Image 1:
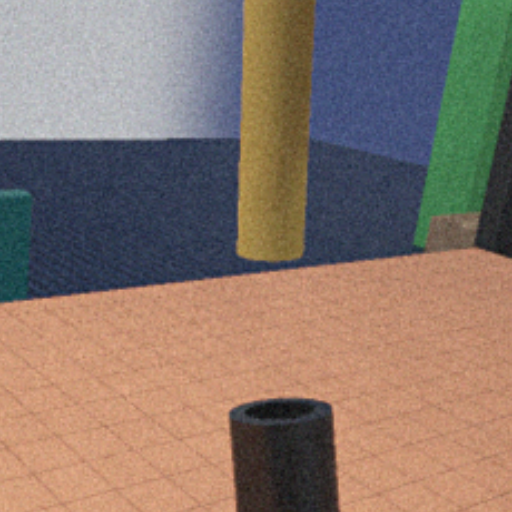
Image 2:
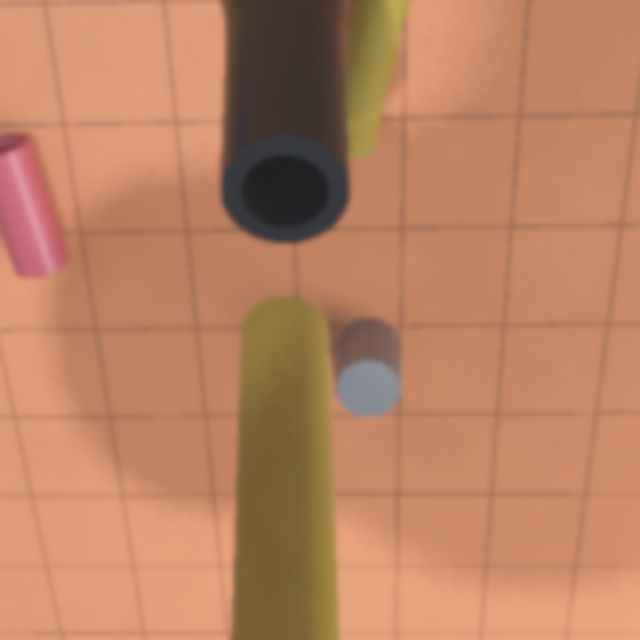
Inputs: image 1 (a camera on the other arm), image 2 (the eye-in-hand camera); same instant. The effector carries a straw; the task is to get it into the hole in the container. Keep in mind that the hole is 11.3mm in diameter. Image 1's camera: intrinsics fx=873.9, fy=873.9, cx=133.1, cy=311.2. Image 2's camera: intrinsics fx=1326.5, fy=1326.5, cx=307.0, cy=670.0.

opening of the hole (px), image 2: [285, 192]
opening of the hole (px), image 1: [279, 410]
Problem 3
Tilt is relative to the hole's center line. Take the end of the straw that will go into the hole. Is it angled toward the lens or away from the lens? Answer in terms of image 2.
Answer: Away from the lens
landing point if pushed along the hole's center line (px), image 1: [282, 410]
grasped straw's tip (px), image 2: [284, 333]
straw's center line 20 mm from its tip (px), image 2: [284, 441]
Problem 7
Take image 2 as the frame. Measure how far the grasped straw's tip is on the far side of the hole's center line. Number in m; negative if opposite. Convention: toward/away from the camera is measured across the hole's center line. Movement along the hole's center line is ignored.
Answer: -0.0004
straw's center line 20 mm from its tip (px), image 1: [275, 124]
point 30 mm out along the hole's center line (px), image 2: [285, 365]
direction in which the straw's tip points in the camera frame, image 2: [-0.01, -0.75, 0.66]
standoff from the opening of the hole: 0.0254 m
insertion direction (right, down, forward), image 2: [-0.01, -0.86, 0.52]
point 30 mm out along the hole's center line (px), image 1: [265, 224]
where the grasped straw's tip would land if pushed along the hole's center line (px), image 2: [284, 189]
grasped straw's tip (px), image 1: [270, 253]
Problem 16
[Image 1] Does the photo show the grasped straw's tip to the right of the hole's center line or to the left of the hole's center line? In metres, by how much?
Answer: right, 0.0004 m
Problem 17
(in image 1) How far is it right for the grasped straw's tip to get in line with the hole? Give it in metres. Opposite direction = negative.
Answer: -0.0004
